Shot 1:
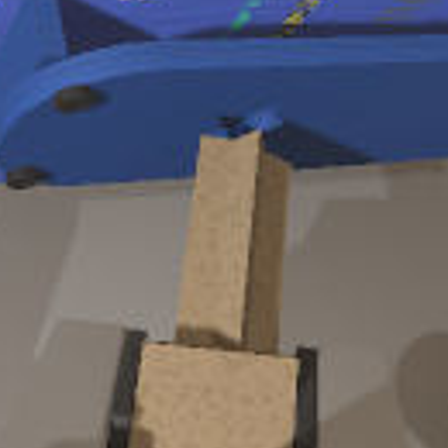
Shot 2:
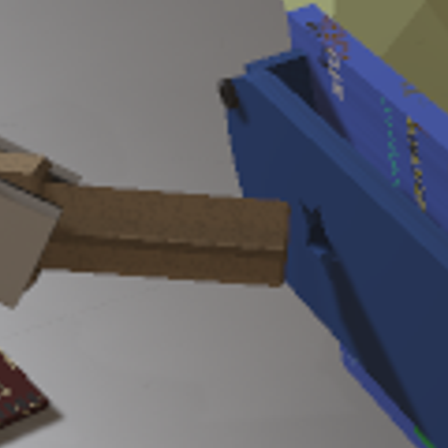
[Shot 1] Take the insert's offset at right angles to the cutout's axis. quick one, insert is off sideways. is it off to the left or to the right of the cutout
to the left
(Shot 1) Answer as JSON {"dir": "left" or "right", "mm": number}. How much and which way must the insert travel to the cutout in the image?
{"dir": "right", "mm": 1.4}
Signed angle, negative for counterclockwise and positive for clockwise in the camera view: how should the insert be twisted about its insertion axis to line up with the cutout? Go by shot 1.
18°
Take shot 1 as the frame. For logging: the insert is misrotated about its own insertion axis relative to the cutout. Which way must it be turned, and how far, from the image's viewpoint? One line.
clockwise 18 degrees
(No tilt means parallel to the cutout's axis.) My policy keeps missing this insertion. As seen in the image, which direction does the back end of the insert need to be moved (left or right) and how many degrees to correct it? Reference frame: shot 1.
Right, 15 degrees
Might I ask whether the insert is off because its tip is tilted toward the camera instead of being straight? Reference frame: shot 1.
No
